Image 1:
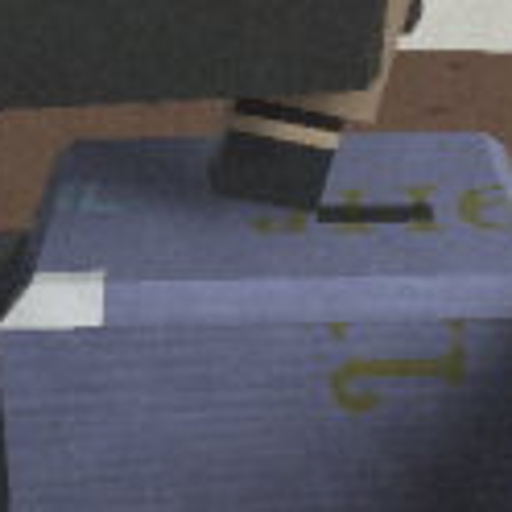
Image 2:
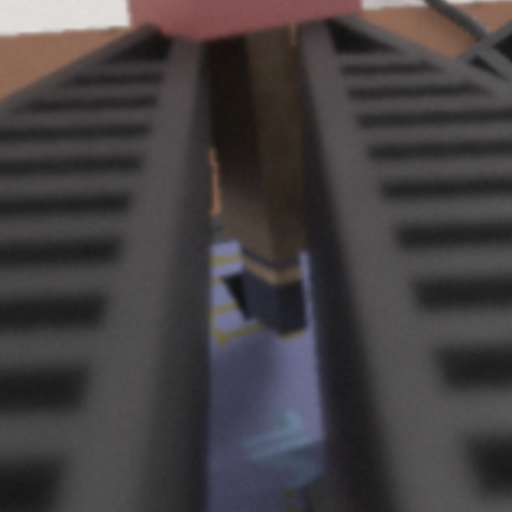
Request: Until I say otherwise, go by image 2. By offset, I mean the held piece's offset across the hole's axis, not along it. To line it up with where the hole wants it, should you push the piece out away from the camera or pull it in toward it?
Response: Push out
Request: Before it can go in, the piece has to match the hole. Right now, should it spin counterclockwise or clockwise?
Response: clockwise
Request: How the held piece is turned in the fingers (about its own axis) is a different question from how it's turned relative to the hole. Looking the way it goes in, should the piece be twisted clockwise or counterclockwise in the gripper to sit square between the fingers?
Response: It should be twisted clockwise in the gripper.
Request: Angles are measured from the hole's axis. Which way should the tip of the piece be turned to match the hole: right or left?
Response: Left
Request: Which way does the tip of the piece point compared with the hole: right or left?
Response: Right
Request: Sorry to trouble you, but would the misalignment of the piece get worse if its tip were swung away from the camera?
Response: No
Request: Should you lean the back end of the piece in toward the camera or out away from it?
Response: toward
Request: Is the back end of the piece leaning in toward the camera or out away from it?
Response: away
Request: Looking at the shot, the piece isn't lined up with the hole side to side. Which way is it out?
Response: Right
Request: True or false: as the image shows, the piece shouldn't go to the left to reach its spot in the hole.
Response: False
